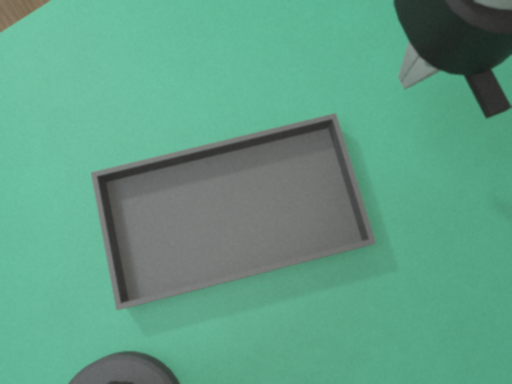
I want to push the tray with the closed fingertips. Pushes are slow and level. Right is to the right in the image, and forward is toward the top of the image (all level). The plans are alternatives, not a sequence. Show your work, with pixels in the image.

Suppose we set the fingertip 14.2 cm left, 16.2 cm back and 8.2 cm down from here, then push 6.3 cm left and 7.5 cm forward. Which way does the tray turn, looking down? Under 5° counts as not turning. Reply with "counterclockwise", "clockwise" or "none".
Center of mass: [232, 210]
Path: [190, 334] to [111, 233]
Looking along the push, its line passes 8.3 cm left of the center of mass.
Pushing on the left turns it clockwise.
Answer: clockwise

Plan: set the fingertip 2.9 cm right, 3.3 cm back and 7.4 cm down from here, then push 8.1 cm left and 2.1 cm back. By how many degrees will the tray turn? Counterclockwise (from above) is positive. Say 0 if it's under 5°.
Center of mass: [232, 210]
Path: [413, 164] to [310, 189]
The line of the push goes through the center of mass.
That leaves almost no lever to turn it.
Answer: 0

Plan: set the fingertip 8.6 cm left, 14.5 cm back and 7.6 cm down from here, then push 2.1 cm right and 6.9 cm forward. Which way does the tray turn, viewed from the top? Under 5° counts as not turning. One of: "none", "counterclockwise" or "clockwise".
Center of mass: [232, 210]
Path: [266, 311] to [292, 218]
Looking along the push, its line passes 4.7 cm right of the center of mass.
Pushing on the right turns it counterclockwise.
Answer: counterclockwise

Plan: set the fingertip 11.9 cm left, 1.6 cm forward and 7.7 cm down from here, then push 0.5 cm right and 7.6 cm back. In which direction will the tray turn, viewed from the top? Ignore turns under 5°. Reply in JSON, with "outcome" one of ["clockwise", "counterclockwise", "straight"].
Center of mass: [232, 210]
Path: [223, 105] to [229, 197]
Looking along the push, its line passes 0.2 cm right of the center of mass.
That leaves almost no lever to turn it.
Answer: {"outcome": "straight"}

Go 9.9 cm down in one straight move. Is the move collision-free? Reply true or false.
Path of the gripper's tip: [403, 82] to [365, 133]
Height above the table: 8.8 cm to -1.1 cm
After 8.9 cm, a finger hits the table at [367, 130].
Answer: false

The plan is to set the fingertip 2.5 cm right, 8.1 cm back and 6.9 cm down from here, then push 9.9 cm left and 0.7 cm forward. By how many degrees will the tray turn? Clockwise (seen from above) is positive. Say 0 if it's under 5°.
Center of mass: [232, 210]
Path: [413, 224] to [280, 214]
Looking along the push, its line passes 0.2 cm left of the center of mass.
That leaves almost no lever to turn it.
Answer: 0

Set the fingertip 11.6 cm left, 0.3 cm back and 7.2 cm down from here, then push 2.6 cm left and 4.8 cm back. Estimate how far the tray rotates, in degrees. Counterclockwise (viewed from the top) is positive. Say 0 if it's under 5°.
Center of mass: [232, 210]
Path: [227, 126] to [192, 186]
Looking along the push, its line passes 3.5 cm right of the center of mass.
Pushing on the right turns it counterclockwise.
Answer: 19
